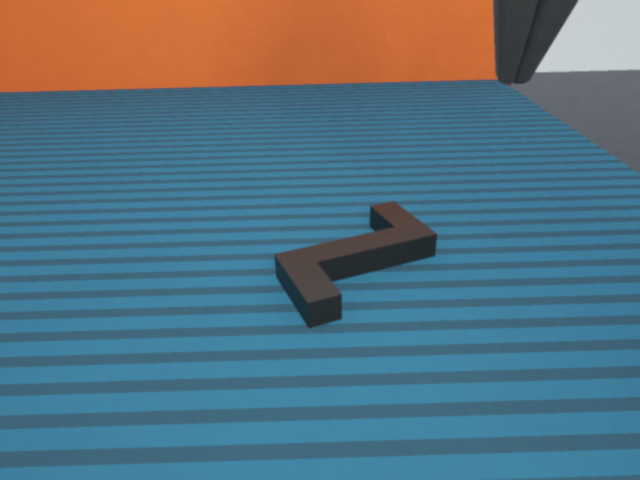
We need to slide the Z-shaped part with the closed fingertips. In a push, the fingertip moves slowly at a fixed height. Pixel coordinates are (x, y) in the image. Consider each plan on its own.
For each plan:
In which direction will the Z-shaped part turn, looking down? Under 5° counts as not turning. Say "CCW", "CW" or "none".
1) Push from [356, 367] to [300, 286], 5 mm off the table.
CW
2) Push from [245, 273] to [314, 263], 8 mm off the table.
none
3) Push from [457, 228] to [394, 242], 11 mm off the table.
none
